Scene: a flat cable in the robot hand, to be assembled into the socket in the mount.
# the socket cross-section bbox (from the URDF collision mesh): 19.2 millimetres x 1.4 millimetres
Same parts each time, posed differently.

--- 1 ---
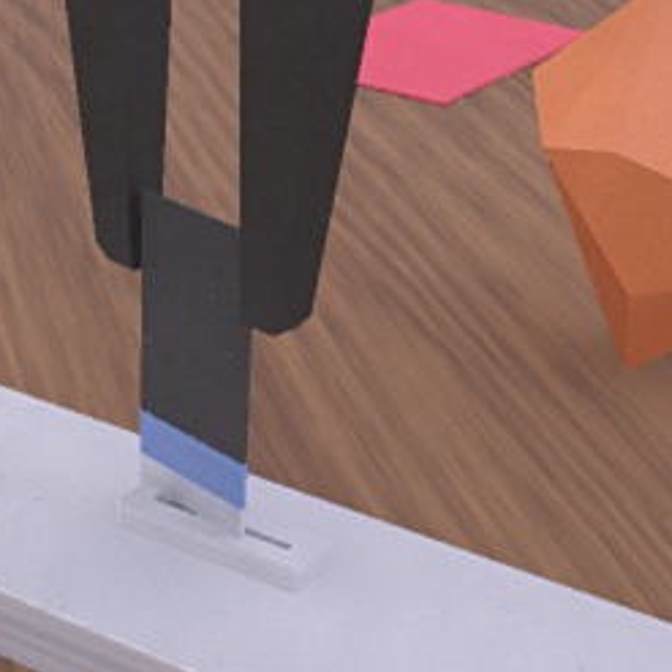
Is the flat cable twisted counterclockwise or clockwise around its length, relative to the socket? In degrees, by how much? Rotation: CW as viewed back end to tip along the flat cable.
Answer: 15 deg clockwise
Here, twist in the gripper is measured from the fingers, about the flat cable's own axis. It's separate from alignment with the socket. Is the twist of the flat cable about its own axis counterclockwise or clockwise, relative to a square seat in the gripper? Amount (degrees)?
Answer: 0 deg
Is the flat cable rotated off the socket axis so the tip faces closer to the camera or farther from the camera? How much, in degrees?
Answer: 0 deg
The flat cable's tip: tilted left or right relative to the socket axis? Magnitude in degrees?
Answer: 2 deg right
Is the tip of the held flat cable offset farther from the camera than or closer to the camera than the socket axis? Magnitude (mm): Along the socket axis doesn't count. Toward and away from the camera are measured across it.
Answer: 2.0 mm farther
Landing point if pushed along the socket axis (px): [190, 509]
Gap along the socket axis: 0.3 mm

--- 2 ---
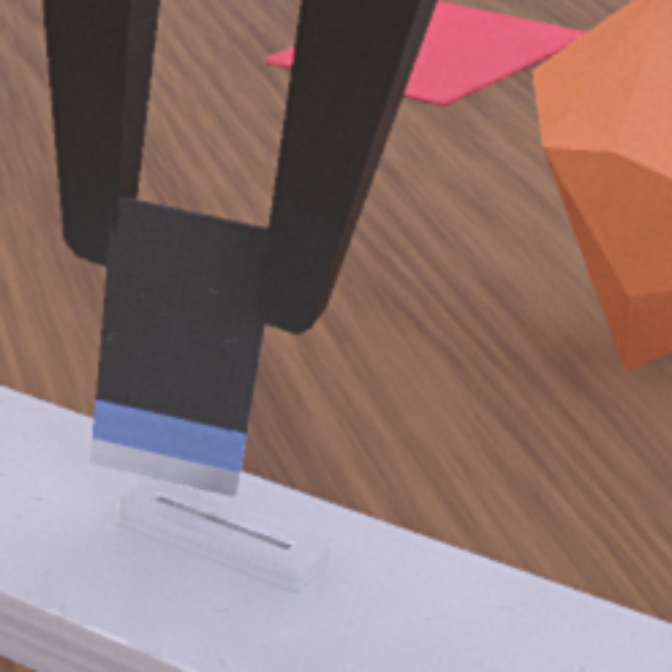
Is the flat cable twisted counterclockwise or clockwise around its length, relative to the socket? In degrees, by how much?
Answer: 21 deg counterclockwise
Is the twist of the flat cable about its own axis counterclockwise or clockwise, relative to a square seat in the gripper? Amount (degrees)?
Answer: 12 deg counterclockwise
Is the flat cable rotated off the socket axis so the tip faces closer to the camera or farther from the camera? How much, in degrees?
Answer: 11 deg farther
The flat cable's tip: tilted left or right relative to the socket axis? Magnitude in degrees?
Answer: 4 deg left
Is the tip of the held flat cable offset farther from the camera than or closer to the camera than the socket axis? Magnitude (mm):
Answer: 5.0 mm farther
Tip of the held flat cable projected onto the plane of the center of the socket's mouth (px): [162, 496]
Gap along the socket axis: 2.6 mm

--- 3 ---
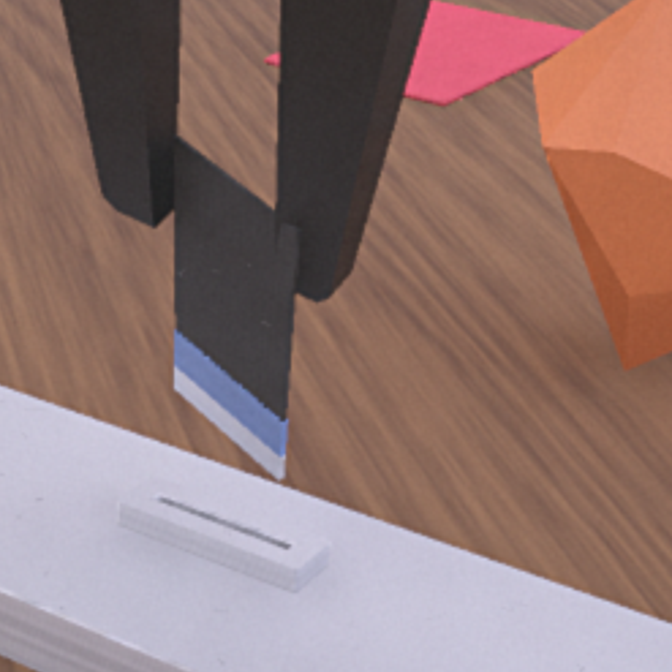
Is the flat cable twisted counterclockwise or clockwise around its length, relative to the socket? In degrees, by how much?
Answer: 16 deg clockwise
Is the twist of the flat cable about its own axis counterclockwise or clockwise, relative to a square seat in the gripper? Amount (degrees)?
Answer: 16 deg clockwise
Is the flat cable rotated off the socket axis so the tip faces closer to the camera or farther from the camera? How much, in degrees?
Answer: 21 deg farther
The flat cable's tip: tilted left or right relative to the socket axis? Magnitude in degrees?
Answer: 1 deg right
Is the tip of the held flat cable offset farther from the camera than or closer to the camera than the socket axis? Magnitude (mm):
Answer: 0.0 mm
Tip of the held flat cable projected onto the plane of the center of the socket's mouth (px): [222, 520]
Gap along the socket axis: 12.2 mm

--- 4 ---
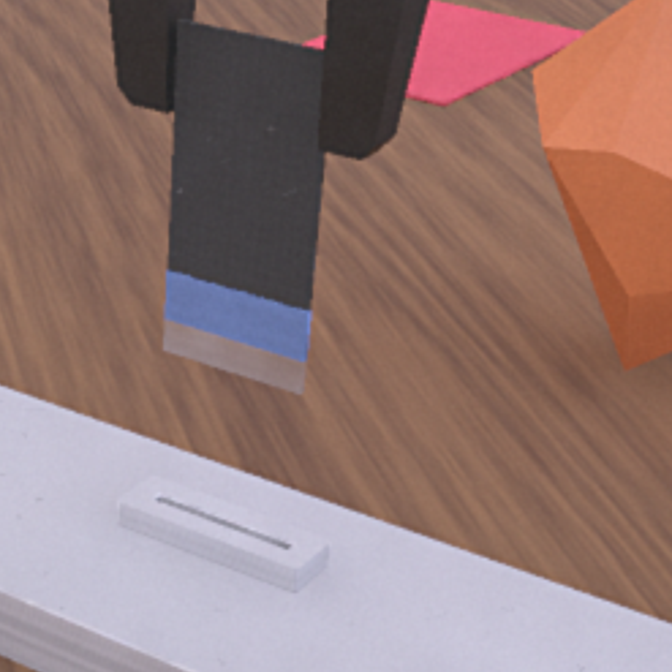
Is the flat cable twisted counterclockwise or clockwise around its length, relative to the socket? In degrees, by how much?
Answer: 0 deg
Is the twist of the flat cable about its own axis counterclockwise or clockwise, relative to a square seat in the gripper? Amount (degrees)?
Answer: 0 deg
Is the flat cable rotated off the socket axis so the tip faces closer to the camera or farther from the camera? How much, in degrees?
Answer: 0 deg
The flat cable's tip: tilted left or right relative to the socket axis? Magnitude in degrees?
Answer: 0 deg
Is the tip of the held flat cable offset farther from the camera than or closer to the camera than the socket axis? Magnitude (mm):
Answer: 0.0 mm
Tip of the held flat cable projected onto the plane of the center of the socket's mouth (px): [222, 520]
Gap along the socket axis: 20.1 mm

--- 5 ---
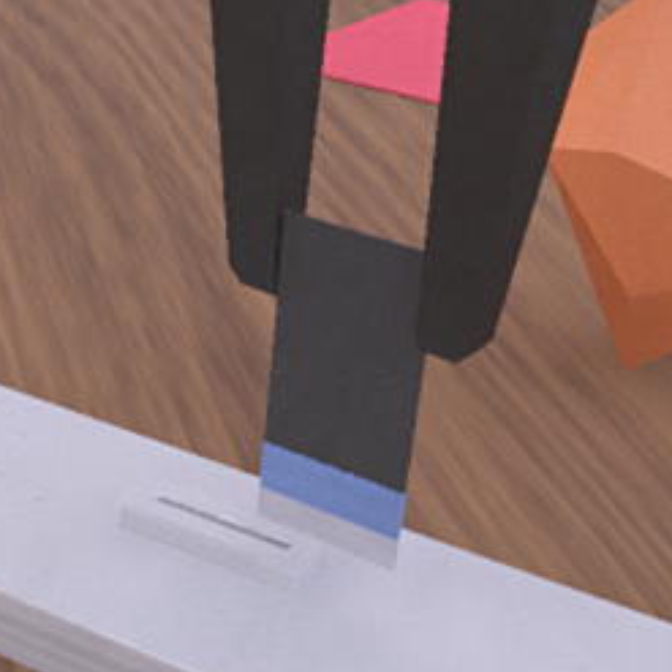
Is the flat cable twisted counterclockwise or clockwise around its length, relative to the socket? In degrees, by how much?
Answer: 3 deg clockwise
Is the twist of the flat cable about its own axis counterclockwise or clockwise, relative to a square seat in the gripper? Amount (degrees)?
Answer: 5 deg counterclockwise
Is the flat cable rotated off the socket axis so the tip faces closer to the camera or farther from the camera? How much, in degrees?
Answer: 0 deg
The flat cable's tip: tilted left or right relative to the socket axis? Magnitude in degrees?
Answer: 0 deg
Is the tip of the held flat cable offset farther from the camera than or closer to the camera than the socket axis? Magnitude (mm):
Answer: 7.2 mm closer
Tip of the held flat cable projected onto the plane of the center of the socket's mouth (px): [322, 560]
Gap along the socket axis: 2.7 mm

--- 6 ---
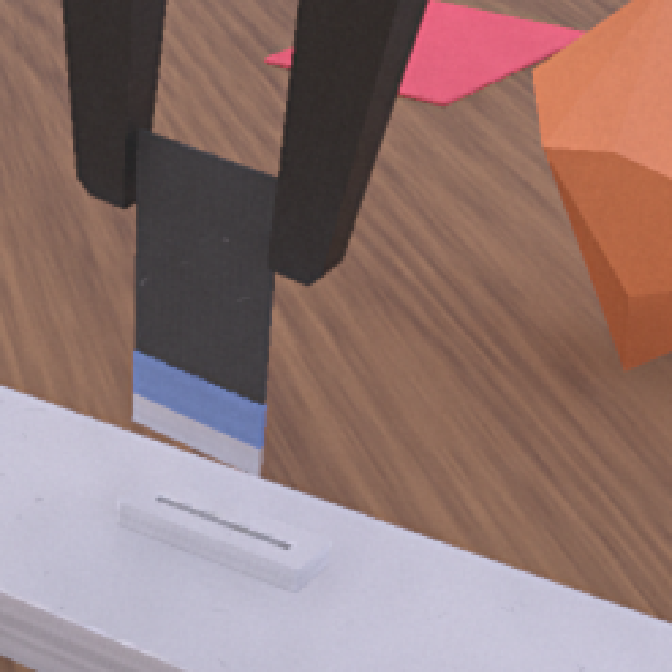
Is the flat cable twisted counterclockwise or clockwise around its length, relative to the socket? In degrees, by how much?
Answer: 3 deg clockwise
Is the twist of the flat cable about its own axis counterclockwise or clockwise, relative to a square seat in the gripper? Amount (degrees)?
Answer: 3 deg clockwise
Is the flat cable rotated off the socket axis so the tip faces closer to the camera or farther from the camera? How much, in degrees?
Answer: 7 deg farther
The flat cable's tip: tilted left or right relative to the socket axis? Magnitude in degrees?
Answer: 0 deg
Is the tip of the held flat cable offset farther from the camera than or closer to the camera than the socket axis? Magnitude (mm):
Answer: 2.3 mm farther
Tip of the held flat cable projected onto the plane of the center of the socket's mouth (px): [192, 509]
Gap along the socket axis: 8.7 mm

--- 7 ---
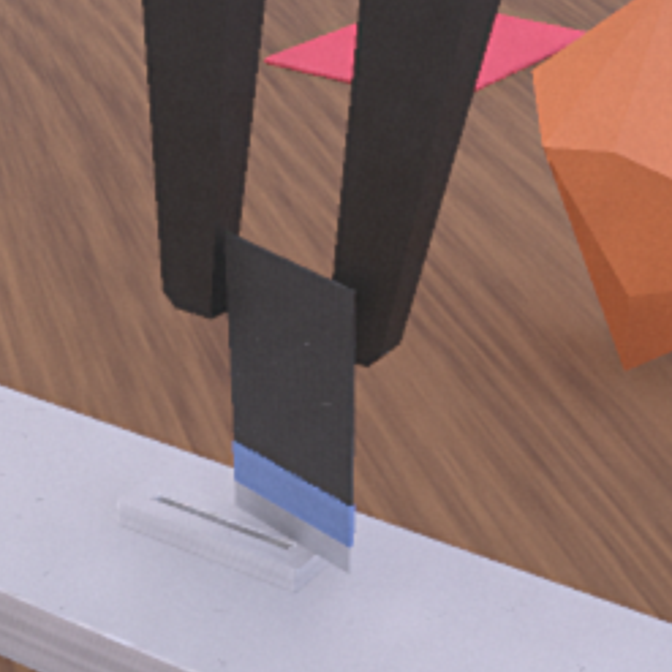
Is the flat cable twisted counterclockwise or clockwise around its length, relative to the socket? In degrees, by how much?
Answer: 13 deg clockwise
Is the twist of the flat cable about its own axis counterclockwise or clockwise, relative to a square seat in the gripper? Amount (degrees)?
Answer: 13 deg clockwise
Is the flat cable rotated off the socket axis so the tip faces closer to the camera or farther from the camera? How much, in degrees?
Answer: 9 deg farther
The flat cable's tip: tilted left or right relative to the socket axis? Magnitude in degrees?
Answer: 5 deg right
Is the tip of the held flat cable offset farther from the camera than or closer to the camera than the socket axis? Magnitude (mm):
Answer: 3.7 mm closer
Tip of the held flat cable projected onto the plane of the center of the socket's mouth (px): [292, 541]
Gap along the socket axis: 0.6 mm

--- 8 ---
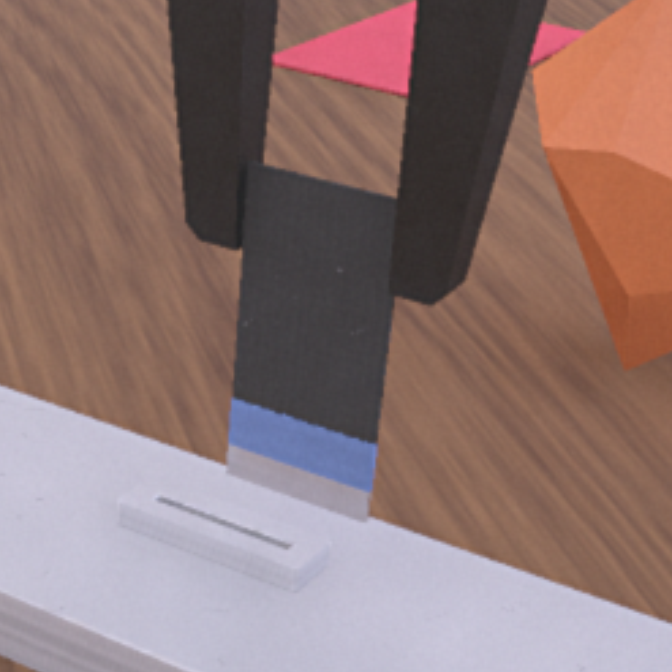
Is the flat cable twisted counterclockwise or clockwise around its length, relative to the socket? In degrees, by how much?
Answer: 0 deg
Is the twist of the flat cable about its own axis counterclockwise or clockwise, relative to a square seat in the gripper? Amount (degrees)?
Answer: 0 deg
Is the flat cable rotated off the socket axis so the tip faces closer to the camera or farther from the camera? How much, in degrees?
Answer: 0 deg
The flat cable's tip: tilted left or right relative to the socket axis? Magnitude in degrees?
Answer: 0 deg
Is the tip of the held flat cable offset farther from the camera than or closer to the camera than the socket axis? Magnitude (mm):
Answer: 5.5 mm closer
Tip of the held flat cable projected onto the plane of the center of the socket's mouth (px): [290, 549]
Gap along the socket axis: 7.3 mm
